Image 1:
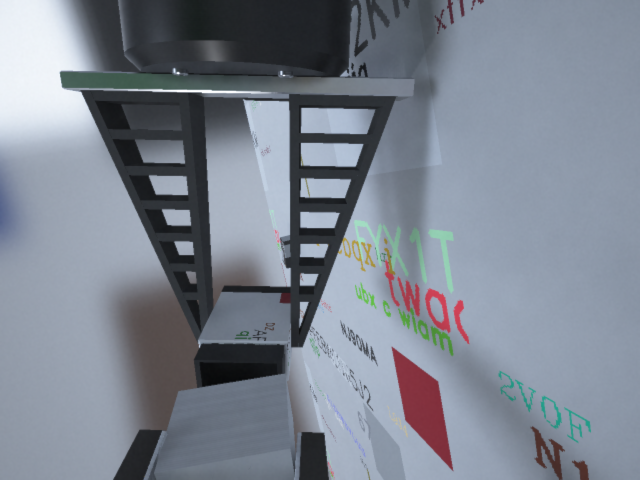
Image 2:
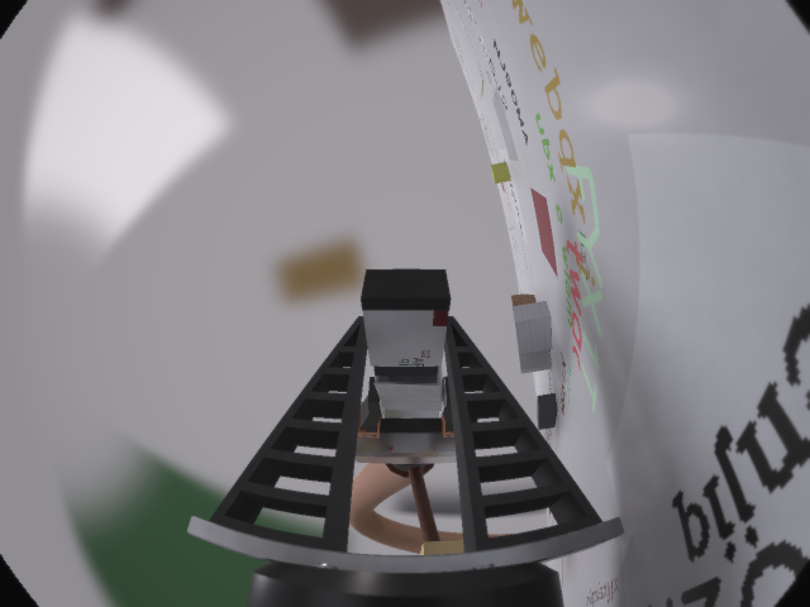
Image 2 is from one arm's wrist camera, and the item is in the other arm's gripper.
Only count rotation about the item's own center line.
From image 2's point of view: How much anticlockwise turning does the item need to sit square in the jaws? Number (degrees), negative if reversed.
+7
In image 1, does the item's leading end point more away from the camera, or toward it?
Away
